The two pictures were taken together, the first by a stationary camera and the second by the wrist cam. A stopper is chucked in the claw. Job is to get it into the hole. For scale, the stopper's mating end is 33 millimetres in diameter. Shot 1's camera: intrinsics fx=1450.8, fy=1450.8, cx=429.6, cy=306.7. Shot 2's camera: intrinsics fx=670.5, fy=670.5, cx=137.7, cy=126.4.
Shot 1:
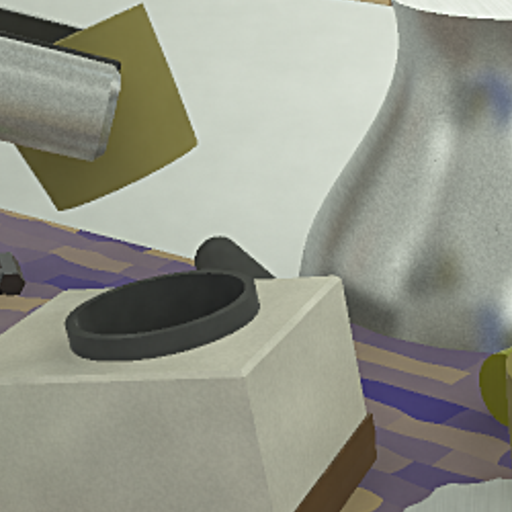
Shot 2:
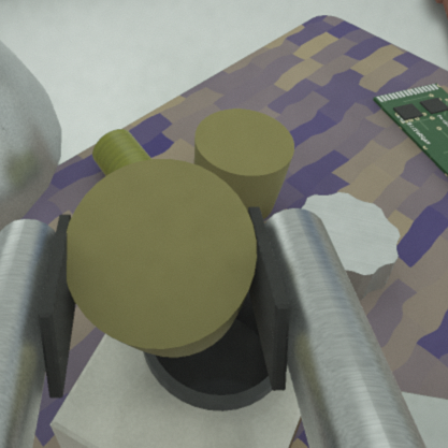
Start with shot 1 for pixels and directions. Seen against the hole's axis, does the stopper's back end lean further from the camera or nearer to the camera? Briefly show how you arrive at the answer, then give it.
If it were straight, the stopper would be seen about 78° from end-on
It's seen about 84° from end-on
Its back end leans 84 - 78 = 6° further from the camera, so its leading end points nearer to the camera
Answer: Further
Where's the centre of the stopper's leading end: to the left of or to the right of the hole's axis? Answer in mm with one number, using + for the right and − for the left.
-0.6
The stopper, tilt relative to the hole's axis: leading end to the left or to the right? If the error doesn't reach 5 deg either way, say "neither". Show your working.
Leading end at x=128, y=175
20 mm back along its center line: x=80, y=82
If it were straight, that would be at x=104, y=75
The difference has a component of 25.7 px to the left
At about 5.31 px/mm, that's 25.7 / 5.31 = 4.8 mm
Its back end leans asin(4.8 / 20) = 14° that way, so its leading end points to the right
Answer: Right
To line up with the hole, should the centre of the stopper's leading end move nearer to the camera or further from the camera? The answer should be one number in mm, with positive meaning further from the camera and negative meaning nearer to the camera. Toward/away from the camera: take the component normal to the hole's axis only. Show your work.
Shot 1: leading end at x=128, y=175, hole at x=160, y=302
Shot 2: leading end at x=172, y=284, hole at x=216, y=325
Let g be the gap along the axis, d the offset away from shot 1's camera, and s the offset to the right in shot 1
s ≈ -0.6 mm
In shot 1 it looks 25.6 mm out along the axis: 0.96 g + 0.29 d = 25.6
In shot 2 it looks -10.3 mm across the axis (right is positive): -0.98 d - 0.19 s = -10.3
Solving: g = 23.5 mm, d = 10.6 mm
Answer: -10.6
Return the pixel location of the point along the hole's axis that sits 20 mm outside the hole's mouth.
x=137, y=204
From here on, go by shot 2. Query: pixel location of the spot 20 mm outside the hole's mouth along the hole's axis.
x=220, y=287
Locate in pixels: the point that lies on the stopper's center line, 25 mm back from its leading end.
x=160, y=253
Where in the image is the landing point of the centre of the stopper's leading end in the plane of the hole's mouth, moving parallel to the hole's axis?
x=173, y=329
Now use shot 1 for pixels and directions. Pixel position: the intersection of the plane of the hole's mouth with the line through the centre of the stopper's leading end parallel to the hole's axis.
x=154, y=287
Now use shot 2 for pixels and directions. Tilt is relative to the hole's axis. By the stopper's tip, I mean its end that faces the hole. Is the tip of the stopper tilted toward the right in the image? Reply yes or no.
yes
